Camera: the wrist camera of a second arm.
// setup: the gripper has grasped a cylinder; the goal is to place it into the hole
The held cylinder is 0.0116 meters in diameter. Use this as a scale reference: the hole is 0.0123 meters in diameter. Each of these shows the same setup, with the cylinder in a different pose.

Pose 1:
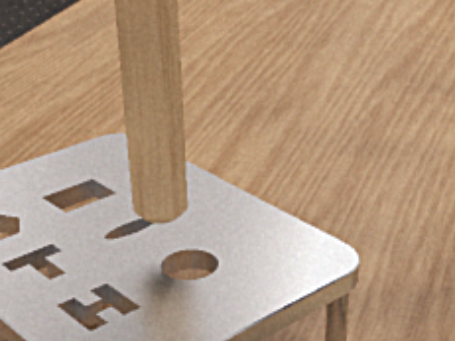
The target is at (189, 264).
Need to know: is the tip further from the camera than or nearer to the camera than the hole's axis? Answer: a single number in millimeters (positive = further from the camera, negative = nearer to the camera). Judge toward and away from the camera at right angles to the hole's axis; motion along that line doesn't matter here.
+8.1

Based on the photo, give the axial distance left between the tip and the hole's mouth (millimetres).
7.8

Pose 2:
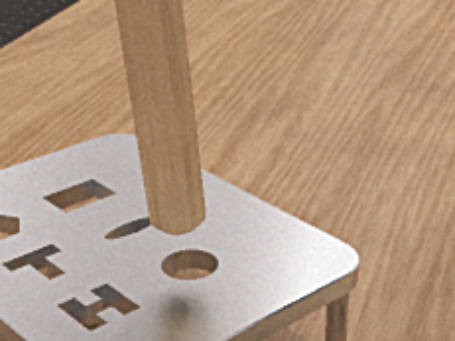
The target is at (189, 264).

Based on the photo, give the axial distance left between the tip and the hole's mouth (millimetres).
9.6

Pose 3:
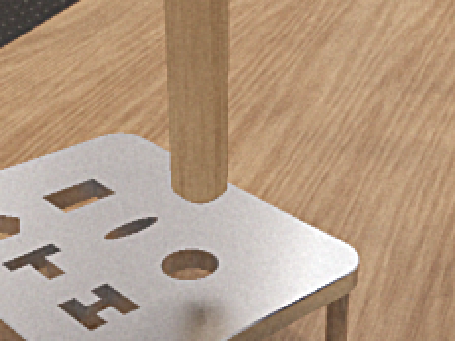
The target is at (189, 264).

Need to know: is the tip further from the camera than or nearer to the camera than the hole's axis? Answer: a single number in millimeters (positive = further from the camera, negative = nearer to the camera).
+4.8

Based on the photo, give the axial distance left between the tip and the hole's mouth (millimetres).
14.1

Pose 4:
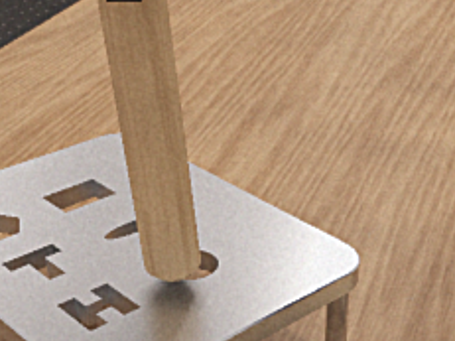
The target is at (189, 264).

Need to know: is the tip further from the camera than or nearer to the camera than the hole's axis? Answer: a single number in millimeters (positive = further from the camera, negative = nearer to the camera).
-5.6

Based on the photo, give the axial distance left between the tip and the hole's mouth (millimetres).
2.2

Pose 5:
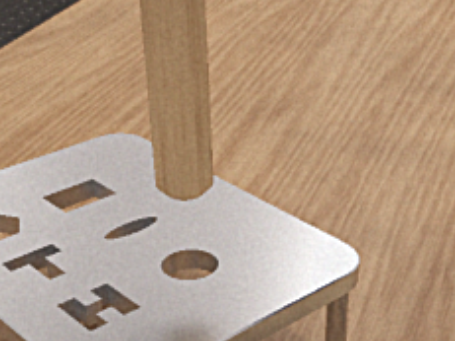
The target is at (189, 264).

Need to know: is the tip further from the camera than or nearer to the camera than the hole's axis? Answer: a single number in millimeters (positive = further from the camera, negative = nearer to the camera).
0.0

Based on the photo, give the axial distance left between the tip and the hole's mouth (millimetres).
17.2

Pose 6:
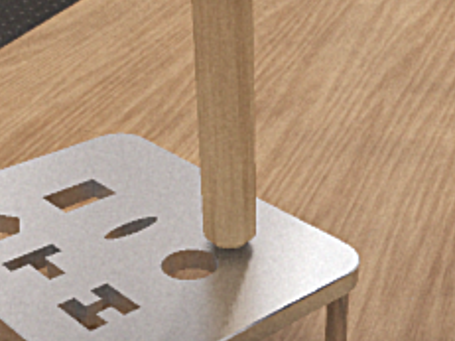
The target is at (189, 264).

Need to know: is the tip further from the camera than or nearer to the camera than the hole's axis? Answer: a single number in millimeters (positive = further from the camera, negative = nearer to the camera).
+8.6

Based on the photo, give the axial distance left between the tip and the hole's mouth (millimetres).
0.5

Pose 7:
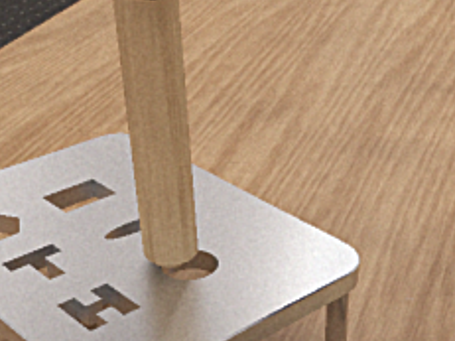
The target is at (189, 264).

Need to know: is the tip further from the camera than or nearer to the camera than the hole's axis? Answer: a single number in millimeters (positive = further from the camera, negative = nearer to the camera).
+2.6

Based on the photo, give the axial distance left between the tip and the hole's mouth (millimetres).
0.3

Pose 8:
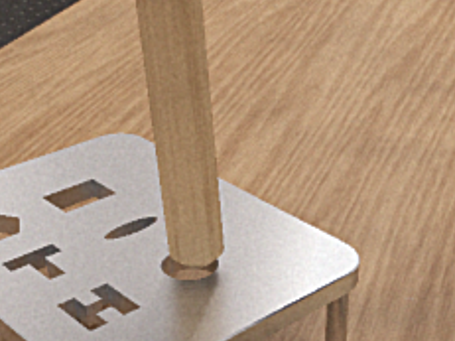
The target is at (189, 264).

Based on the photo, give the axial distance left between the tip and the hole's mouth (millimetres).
1.7
